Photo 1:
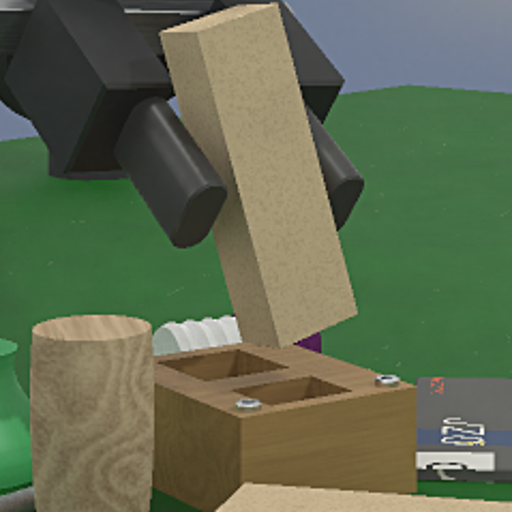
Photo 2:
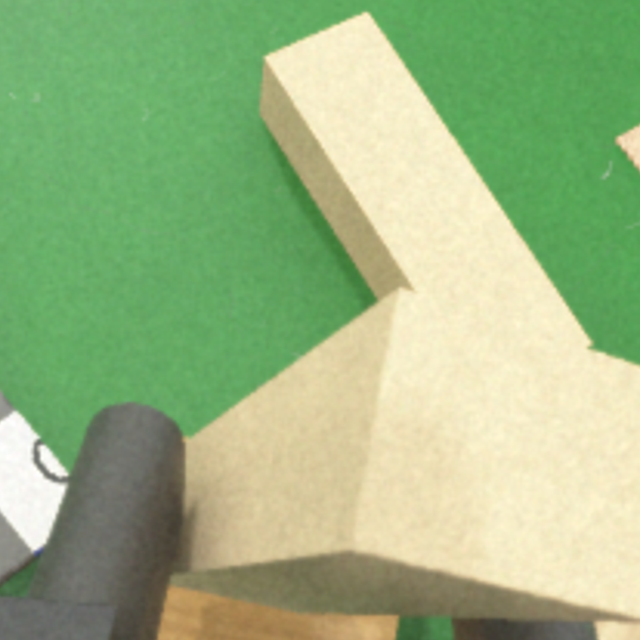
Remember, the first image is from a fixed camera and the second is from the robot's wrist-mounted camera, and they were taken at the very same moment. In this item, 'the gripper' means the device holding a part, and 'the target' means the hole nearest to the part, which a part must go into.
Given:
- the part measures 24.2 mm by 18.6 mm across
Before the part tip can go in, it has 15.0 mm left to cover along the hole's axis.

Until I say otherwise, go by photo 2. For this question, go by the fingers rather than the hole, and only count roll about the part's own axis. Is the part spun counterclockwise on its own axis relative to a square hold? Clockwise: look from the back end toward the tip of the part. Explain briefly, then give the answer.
Across its tip, its midline runs from [221, 596] to [247, 473]
Square in the fingers, that would run from [227, 597] to [241, 472]
So it's rolled about 6° clockwise
Answer: no
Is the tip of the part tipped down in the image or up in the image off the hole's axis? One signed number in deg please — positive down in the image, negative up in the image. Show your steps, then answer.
Tip at [234, 534]
50 mm back along its center line: [361, 502]
If it were straight, that would be at [250, 436]
The difference has a component of 58.4 px down in the image
At about 9.66 px/mm, that's 58.4 / 9.66 = 6.0 mm
Its back end leans asin(6.0 / 50) = 7° that way, so its tip points up in the image
Answer: -7
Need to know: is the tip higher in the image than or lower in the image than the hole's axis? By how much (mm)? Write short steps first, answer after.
Tip at [234, 534], hole at [260, 542]
Gap along the axis ≈ 15.0 mm
Pushed straight in, it lands at [231, 552]
Its miss has a component of 10.8 px down in the image
Scale that way ≈ 6.08 px/mm
Offset = 10.8 / 6.08 = 1.8 mm
Answer: lower, 1.8 mm
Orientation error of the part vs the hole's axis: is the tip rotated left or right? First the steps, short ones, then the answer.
Tip at [234, 534]
50 mm back along its center line: [361, 502]
If it were straight, that would be at [250, 436]
The difference has a component of 112.8 px right
At about 9.95 px/mm, that's 112.8 / 9.95 = 11.3 mm
Its back end leans asin(11.3 / 50) = 13° that way, so its tip points left
Answer: left
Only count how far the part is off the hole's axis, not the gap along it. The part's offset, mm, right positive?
-4.7 mm
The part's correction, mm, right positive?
4.7 mm
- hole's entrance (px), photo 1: [291, 390]
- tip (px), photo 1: [299, 327]
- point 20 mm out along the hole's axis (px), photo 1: [291, 312]
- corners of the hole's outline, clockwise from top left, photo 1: [229, 389], [311, 376], [353, 391], [270, 405]
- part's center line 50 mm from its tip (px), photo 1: [250, 140]
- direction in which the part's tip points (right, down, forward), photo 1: [0.24, 0.96, 0.14]
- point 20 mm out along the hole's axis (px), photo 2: [268, 516]
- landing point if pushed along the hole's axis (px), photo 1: [299, 386]
